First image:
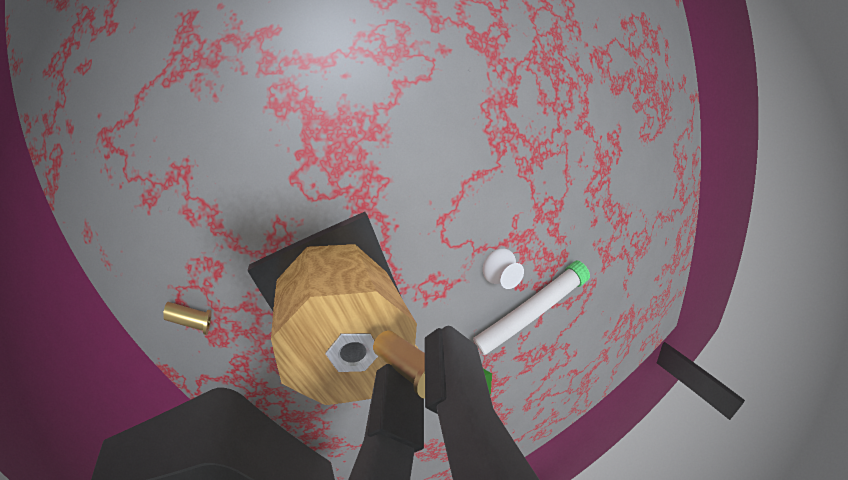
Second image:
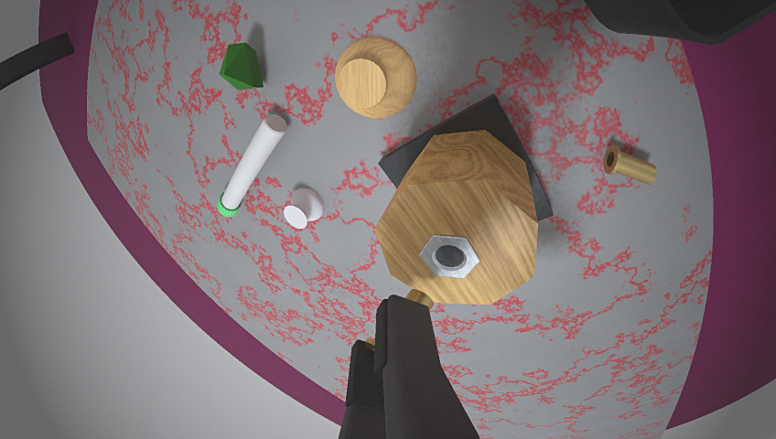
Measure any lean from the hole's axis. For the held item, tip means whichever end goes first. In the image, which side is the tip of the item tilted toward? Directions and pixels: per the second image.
Right

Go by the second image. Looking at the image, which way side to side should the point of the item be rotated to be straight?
Left

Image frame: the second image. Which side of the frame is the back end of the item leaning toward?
Left

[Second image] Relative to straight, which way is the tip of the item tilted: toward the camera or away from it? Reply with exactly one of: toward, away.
toward

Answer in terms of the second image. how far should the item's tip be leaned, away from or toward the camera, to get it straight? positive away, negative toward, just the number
+13°

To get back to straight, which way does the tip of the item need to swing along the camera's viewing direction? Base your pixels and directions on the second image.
Away from the camera

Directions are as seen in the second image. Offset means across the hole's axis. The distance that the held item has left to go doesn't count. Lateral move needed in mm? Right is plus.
7 mm

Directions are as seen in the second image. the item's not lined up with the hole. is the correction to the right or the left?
to the right

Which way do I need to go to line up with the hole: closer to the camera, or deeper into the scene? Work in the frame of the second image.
Closer to the camera.

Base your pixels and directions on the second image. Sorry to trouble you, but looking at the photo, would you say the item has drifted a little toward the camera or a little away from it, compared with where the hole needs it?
away
